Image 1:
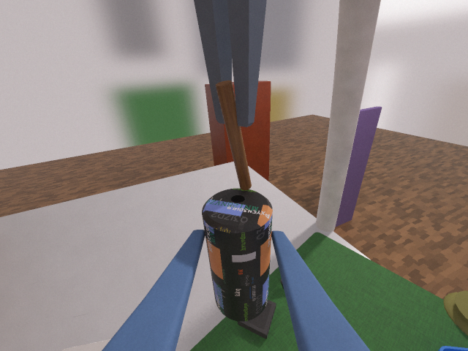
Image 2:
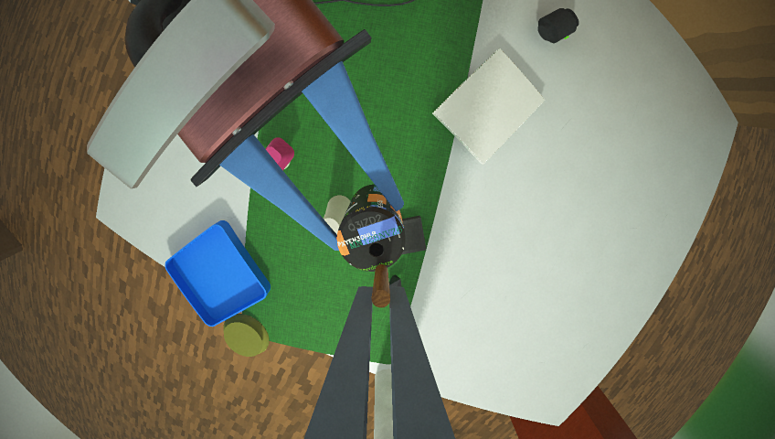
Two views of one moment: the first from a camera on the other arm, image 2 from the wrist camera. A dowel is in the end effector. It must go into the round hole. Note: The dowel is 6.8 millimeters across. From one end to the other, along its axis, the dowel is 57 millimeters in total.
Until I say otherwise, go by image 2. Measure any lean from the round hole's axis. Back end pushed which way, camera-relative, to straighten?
Away from the camera.

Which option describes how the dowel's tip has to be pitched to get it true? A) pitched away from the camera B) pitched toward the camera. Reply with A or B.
B

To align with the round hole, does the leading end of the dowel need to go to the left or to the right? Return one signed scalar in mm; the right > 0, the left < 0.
-3.0

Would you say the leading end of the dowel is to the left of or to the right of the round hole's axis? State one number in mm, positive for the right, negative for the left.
3.0

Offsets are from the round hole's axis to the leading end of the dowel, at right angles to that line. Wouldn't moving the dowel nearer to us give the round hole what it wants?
Yes

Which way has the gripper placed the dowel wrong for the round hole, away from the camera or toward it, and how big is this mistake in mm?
Away from the camera, 11.2 mm.
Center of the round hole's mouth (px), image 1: (237, 198)
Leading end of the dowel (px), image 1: (245, 186)
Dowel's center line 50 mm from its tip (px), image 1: (227, 99)
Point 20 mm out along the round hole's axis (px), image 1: (236, 164)
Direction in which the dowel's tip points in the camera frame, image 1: [0.19, 0.76, 0.62]
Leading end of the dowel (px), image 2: (381, 270)
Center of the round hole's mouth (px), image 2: (376, 250)
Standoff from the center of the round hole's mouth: 1.0 mm
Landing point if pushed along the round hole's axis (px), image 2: (381, 269)
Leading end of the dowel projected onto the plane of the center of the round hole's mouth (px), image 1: (245, 187)
